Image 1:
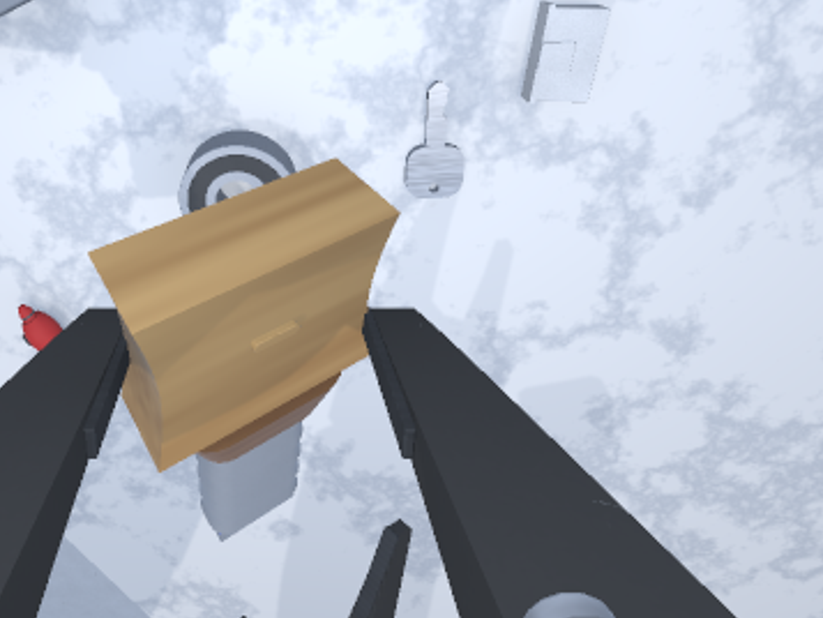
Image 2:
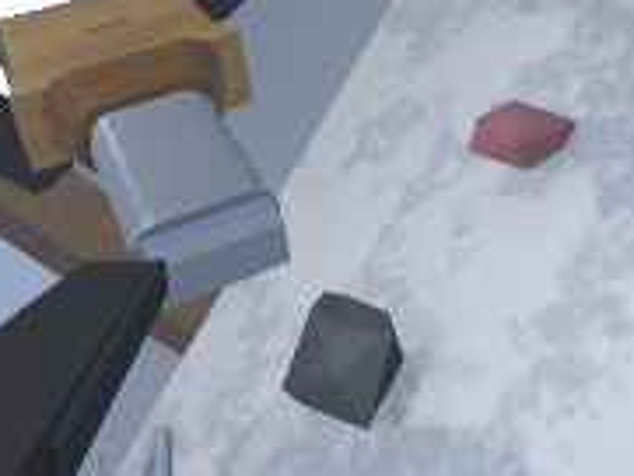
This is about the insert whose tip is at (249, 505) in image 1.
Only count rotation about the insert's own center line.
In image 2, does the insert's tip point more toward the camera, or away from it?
toward
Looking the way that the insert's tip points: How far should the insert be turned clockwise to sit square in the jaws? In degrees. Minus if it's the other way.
31
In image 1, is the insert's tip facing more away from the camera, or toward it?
away
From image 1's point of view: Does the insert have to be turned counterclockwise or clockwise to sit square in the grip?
clockwise
